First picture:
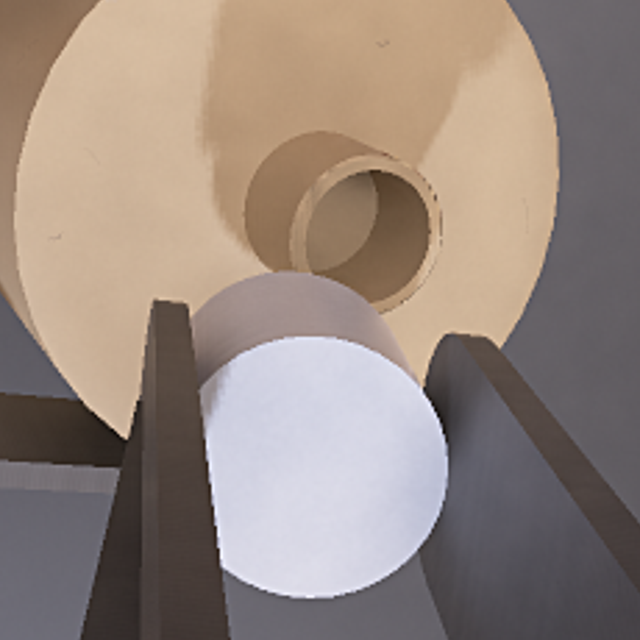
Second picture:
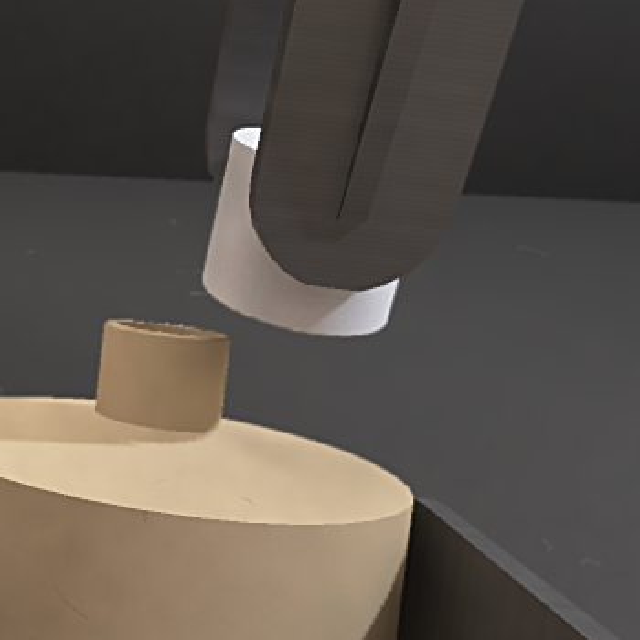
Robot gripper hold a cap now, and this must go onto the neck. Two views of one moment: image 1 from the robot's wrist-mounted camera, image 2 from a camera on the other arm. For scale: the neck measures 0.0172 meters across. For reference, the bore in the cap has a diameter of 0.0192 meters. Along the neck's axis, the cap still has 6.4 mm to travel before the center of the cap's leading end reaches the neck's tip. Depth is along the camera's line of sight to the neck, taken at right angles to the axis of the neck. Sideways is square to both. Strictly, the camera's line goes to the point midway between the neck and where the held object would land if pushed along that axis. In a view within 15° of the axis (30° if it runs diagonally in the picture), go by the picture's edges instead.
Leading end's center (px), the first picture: (286, 385)
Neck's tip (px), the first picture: (368, 237)
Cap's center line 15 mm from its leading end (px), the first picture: (303, 447)
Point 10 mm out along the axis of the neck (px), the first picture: (417, 265)
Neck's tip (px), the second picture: (167, 328)
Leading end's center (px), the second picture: (292, 298)
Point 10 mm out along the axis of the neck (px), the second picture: (175, 257)
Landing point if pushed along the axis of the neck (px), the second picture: (286, 348)
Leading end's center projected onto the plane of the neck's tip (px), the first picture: (260, 362)
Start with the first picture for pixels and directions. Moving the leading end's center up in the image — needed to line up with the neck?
Yes
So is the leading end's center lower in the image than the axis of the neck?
Yes
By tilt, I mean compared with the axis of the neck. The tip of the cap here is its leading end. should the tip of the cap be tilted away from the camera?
no
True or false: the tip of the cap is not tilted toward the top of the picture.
False
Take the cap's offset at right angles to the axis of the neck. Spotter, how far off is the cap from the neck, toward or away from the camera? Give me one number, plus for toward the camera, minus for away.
+2 mm
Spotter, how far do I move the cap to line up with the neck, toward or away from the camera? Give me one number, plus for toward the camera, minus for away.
-2 mm
